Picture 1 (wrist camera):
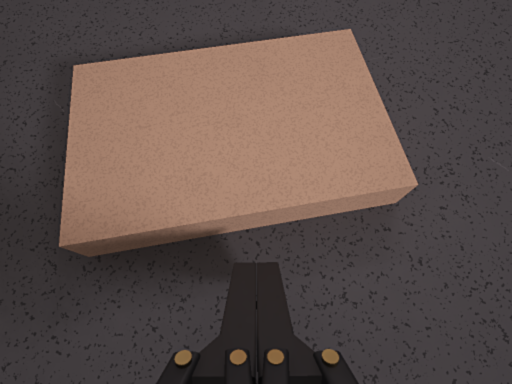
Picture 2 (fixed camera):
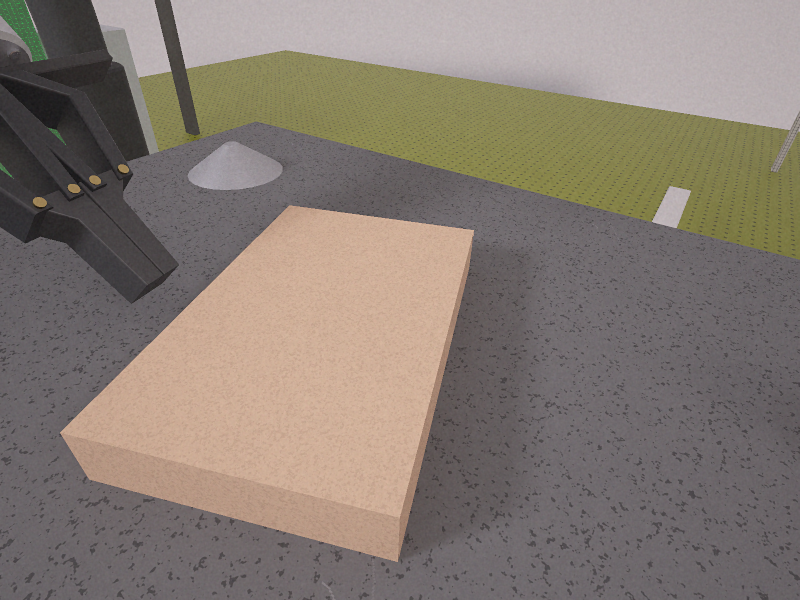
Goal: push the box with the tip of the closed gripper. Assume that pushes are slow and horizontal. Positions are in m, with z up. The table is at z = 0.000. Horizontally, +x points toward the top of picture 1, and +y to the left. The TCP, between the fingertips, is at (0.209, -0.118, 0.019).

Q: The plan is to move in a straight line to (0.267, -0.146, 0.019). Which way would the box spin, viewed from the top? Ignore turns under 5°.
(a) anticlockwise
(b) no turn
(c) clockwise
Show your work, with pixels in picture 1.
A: The push goes from (256, 283) to (309, 167).
In picture 1, it goes mostly up.
The center of mass is at (231, 132). Projected to the push's height, it's at (230, 126).
The push's line passes right of the center of mass.
Pushing up, right of the center of mass, turns it counterclockwise.
Answer: a
